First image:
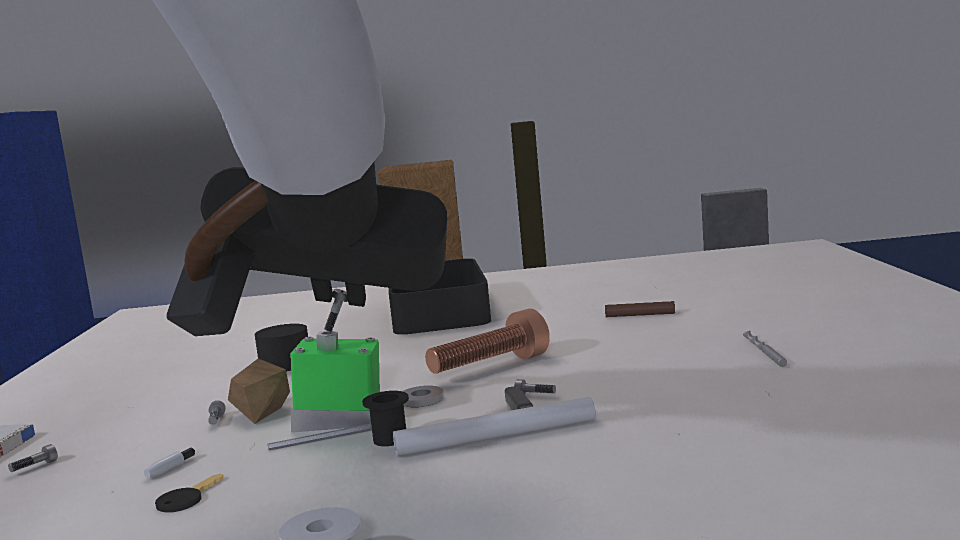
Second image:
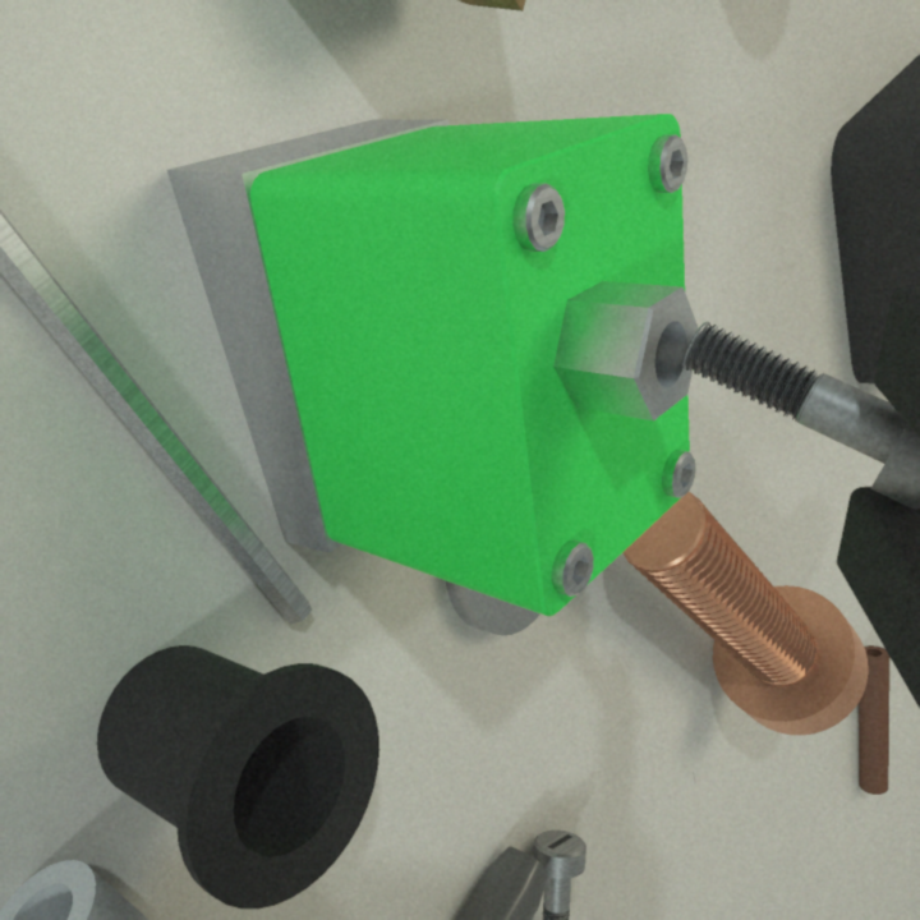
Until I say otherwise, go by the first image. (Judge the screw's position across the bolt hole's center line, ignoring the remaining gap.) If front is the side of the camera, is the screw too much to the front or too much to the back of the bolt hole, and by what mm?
Too much to the back, 3 mm.
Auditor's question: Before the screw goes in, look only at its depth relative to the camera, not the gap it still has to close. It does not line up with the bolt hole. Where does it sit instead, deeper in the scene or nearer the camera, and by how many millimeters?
Deeper in the scene, 3 mm
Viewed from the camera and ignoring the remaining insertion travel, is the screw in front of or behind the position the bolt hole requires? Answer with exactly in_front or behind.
behind
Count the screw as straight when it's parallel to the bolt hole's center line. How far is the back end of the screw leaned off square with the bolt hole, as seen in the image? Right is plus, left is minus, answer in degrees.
21°
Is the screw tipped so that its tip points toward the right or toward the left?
Its tip points toward the left.
